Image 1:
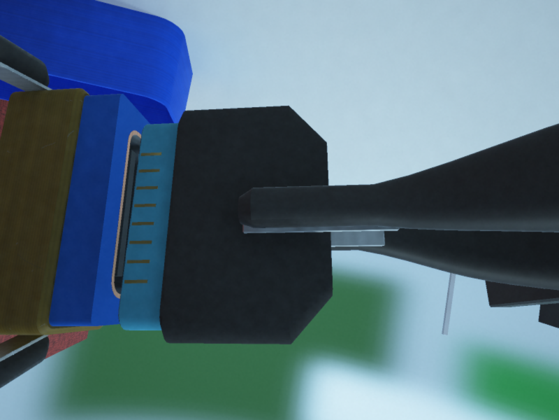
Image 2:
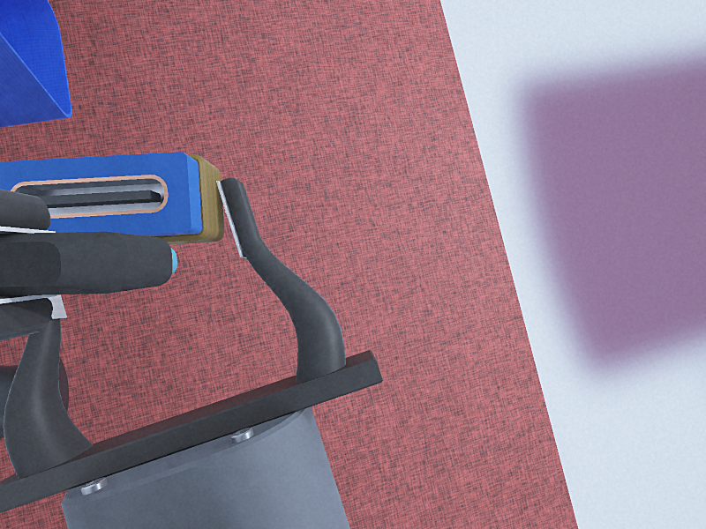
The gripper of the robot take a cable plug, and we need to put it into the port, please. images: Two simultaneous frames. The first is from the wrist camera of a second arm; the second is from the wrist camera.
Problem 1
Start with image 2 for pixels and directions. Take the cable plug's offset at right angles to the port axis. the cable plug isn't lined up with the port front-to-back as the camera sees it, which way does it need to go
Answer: back, away from the camera

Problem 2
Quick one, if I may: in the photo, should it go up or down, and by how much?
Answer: Up, 14 mm

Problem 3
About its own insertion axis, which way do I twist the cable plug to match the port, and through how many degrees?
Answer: Counterclockwise, through 2 degrees.
